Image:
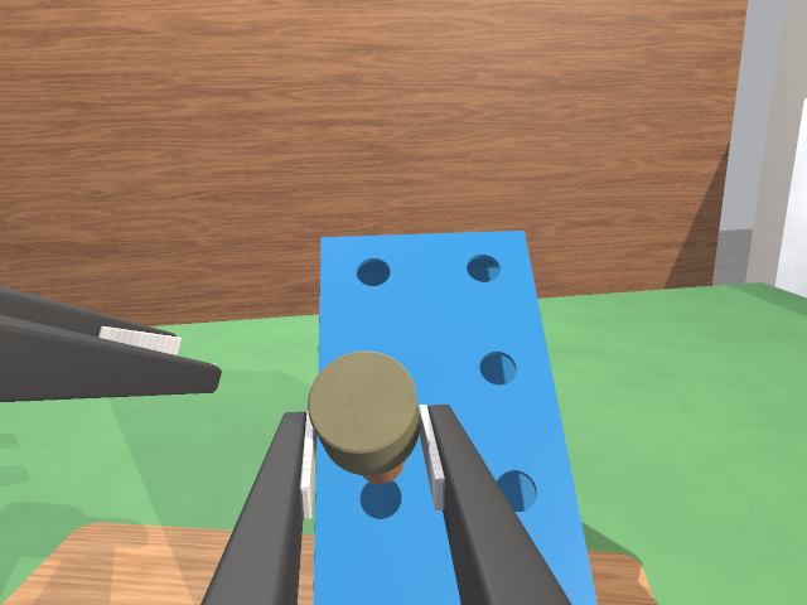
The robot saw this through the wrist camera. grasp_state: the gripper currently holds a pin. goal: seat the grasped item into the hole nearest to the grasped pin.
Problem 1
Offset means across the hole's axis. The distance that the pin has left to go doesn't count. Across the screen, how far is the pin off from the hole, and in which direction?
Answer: 0.8 mm to the right
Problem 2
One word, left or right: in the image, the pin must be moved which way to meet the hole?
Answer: left
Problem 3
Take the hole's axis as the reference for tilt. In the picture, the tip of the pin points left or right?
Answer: right
